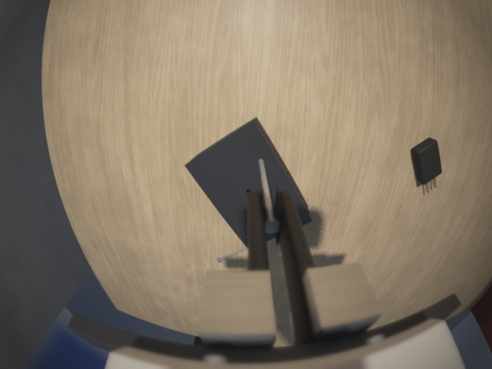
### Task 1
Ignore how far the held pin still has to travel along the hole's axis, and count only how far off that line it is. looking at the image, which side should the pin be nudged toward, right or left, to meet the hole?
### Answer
left

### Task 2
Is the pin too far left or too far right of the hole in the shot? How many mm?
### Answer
Right, 4 mm

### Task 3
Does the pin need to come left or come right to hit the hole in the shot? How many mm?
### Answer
Left, 4 mm

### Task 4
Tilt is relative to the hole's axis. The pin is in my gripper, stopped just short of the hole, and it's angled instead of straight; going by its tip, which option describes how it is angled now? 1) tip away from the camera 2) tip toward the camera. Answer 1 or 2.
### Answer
2

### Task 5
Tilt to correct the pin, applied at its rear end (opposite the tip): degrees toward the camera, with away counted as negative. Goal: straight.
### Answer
4°

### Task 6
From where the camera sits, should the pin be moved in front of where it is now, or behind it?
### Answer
behind

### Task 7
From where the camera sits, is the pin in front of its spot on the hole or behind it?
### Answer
in front

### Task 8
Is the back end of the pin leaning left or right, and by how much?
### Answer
Right, 8°

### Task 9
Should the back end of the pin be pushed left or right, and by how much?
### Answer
Left, 8°
